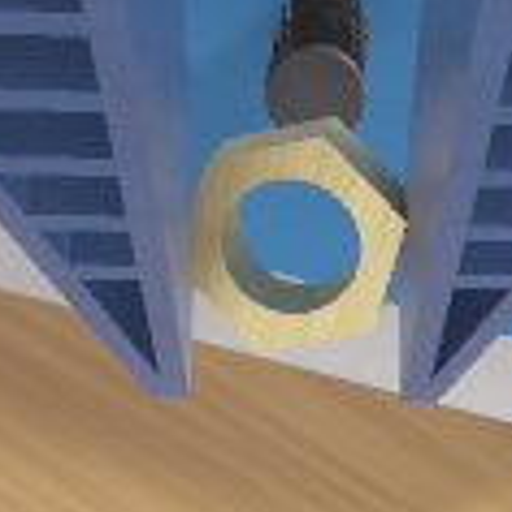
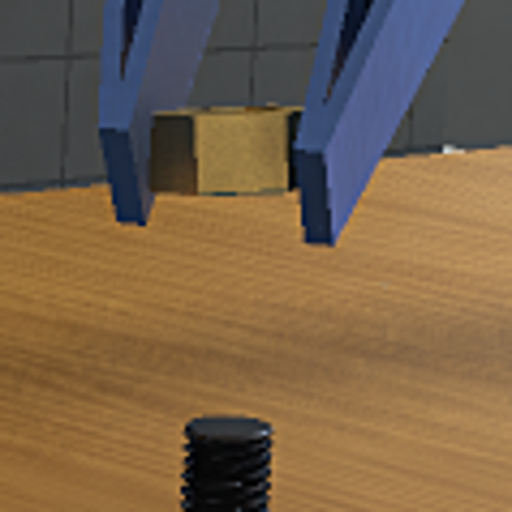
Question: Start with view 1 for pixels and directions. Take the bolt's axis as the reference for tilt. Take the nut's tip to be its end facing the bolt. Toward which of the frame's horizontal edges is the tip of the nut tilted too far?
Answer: Toward the bottom edge
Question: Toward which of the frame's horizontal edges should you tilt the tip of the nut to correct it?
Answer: Toward the top edge
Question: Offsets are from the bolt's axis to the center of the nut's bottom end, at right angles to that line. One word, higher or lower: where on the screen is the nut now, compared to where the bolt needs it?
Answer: lower
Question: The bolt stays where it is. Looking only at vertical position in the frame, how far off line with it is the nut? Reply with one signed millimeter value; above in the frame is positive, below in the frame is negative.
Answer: -3.1 mm
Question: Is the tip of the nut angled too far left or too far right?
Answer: Too far right
